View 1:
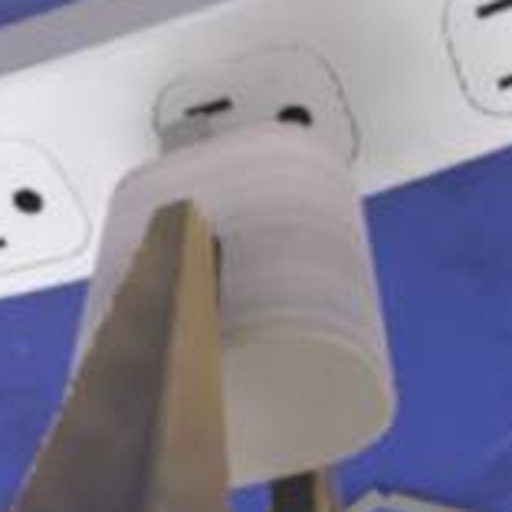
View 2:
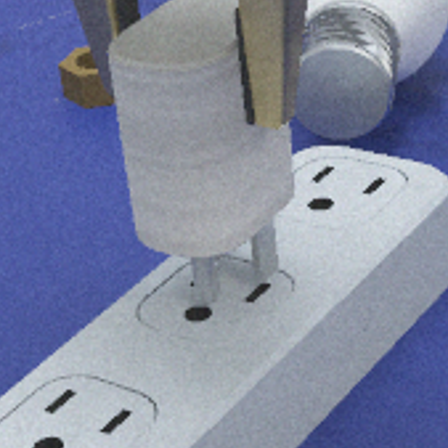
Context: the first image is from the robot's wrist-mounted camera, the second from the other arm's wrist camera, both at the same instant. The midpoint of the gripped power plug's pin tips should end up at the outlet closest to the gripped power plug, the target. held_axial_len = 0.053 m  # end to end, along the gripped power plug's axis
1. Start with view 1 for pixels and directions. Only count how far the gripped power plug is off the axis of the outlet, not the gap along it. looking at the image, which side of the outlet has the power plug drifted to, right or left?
left

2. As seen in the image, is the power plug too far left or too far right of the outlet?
Too far left

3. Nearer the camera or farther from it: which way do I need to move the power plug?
Nearer the camera.

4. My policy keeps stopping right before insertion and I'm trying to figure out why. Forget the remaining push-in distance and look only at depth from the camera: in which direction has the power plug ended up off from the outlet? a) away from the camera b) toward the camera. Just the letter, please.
a
